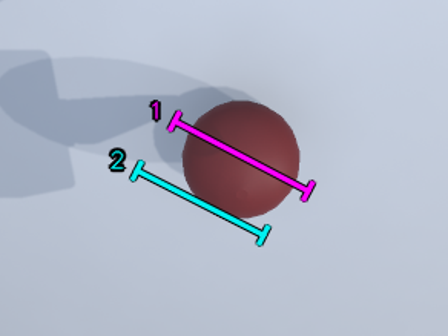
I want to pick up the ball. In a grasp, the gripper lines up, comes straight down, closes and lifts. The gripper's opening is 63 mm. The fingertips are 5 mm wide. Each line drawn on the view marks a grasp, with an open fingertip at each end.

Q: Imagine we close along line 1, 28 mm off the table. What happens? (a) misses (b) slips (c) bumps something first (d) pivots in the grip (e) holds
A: e
